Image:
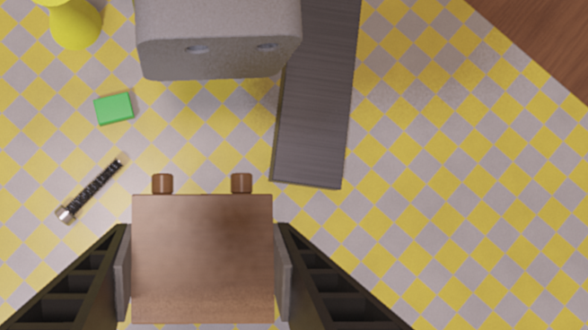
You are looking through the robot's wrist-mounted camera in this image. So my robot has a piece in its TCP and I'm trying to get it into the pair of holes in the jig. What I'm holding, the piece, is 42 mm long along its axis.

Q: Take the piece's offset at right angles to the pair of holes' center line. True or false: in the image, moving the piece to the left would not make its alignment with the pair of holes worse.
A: False

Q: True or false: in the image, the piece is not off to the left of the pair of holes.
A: False

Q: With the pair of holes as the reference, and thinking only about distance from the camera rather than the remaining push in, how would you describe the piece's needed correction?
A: Further from the camera

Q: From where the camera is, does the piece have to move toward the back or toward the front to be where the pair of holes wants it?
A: back

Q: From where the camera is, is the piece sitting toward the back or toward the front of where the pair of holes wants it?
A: front

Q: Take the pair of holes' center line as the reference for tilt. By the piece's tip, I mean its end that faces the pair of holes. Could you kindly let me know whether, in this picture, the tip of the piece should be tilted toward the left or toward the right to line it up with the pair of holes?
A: The tip should be tilted toward the left.

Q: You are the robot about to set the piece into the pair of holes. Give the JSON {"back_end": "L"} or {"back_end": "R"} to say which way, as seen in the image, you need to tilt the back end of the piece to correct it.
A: {"back_end": "R"}

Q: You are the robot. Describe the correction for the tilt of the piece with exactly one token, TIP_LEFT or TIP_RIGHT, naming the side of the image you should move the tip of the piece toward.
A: TIP_LEFT
